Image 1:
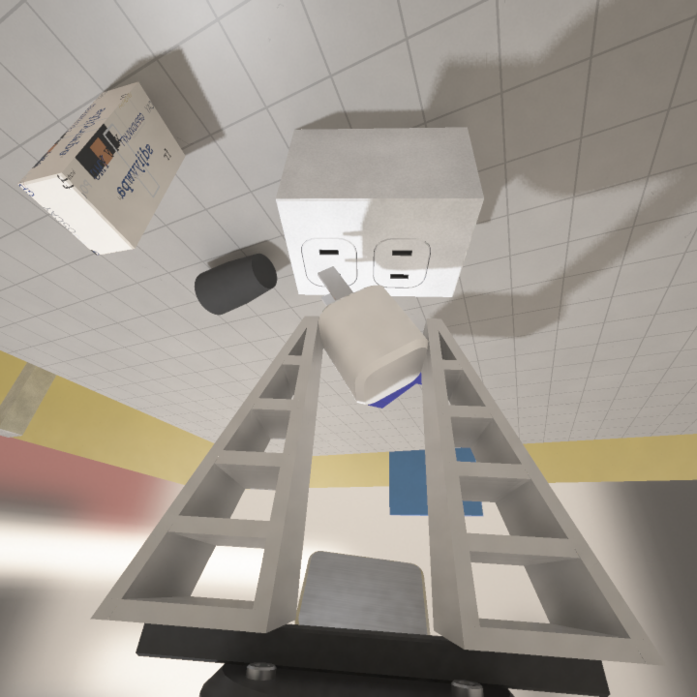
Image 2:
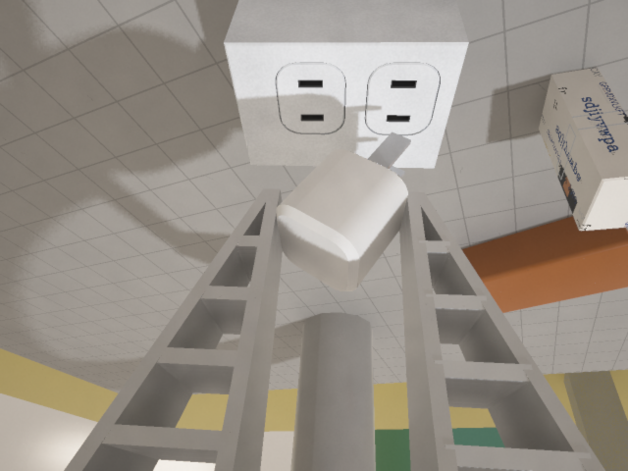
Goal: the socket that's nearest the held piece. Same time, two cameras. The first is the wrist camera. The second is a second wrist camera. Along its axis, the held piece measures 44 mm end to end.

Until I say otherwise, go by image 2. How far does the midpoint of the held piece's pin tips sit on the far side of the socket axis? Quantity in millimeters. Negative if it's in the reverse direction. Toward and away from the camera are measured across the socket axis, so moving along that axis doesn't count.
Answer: 6.4
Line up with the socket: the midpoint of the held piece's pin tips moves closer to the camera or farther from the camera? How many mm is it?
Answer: 6.4 mm closer
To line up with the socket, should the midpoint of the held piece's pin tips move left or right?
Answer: Right
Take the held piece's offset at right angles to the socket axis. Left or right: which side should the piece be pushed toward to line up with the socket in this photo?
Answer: right
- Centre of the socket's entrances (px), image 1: [330, 264]
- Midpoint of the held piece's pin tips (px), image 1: [326, 282]
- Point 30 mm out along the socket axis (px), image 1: [323, 325]
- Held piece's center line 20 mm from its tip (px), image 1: [354, 321]
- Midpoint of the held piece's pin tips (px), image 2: [399, 153]
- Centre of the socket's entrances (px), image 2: [400, 102]
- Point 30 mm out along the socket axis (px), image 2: [407, 171]
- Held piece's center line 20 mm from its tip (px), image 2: [363, 194]
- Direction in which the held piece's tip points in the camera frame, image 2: [0.59, -0.66, 0.47]
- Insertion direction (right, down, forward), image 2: [0.06, -0.80, 0.60]
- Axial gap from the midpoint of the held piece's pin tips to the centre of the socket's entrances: 16.0 mm
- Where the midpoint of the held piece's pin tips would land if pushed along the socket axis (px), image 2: [396, 119]
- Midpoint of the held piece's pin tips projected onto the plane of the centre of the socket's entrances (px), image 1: [330, 251]
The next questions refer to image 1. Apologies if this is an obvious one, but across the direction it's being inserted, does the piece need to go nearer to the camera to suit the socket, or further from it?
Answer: further
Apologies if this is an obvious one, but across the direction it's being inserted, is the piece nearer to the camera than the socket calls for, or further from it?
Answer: nearer
